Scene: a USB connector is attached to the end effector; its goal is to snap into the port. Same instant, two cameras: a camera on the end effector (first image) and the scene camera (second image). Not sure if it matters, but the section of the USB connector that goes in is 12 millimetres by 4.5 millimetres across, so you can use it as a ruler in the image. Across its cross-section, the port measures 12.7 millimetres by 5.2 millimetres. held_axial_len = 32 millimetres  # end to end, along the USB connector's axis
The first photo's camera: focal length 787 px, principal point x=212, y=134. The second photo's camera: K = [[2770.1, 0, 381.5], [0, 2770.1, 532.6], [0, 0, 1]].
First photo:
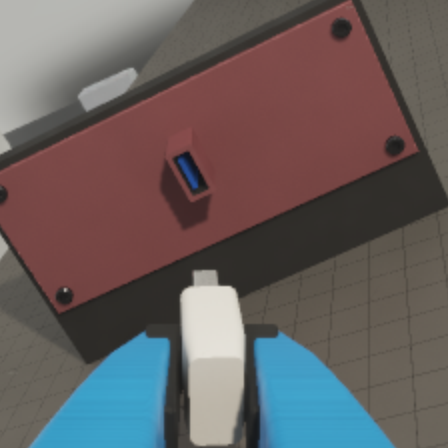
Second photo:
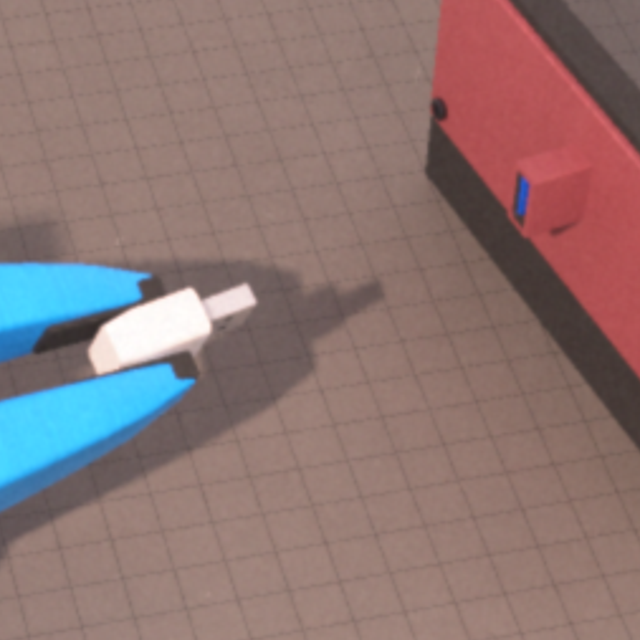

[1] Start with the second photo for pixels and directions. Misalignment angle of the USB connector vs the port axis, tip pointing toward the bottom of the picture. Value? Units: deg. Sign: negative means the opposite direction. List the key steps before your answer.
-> Tip at x=245, y=304
30 mm back along its center line: x=112, y=354
If it were straight, that would be at x=107, y=346
The difference has a component of 8.4 px toward the bottom of the picture
At about 5.12 px/mm, that's 8.4 / 5.12 = 1.6 mm
Its rear end leans asin(1.6 / 30) = 3° that way, so its tip points toward the top of the picture
Answer: -3
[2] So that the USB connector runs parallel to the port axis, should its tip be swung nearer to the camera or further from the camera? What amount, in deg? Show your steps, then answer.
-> Tip at x=245, y=304
30 mm back along its center line: x=112, y=354
If it were straight, that would be at x=107, y=346
The difference has a component of 2.1 px nearer to the camera
At about 1.45 px/mm, that's 2.1 / 1.45 = 1.4 mm
Its rear end leans asin(1.4 / 30) = 3° that way, so its tip points further from the camera
Answer: nearer, 3 degrees
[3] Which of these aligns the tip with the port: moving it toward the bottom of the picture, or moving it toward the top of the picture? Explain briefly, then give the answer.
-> Tip at x=245, y=304, port at x=520, y=199
Gap along the axis ≈ 66.4 mm
Pushed straight in, it lands at x=531, y=214
Its miss has a component of 17.7 px toward the bottom of the picture
Scale that way ≈ 4.8 px/mm
Offset = 17.7 / 4.8 = 3.7 mm
Answer: up
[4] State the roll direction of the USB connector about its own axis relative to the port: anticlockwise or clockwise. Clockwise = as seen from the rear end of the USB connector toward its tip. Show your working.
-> Across its tip, its midline runs from x=240, y=294 to x=250, y=313
Matched to the port, that would run from x=239, y=297 to x=250, y=310
So it's rolled about 27° clockwise
Answer: clockwise
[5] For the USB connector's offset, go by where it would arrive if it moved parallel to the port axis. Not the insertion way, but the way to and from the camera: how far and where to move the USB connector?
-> 3.1 mm farther from the camera
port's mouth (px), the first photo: x=190, y=173
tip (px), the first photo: x=204, y=297
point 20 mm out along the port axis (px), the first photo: x=188, y=204
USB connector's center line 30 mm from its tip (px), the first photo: x=215, y=395
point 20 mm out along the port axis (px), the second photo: x=436, y=225
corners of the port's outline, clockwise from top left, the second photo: x=517, y=169, x=529, y=184, x=523, y=229, x=511, y=214
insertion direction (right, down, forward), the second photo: [0.88, -0.31, 0.35]
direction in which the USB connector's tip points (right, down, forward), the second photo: [0.85, -0.36, 0.39]
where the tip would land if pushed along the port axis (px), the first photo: x=206, y=167
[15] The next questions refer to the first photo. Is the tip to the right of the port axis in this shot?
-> yes
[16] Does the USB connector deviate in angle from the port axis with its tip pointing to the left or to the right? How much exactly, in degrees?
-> left, 4 degrees
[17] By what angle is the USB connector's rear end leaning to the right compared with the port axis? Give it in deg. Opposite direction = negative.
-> 4
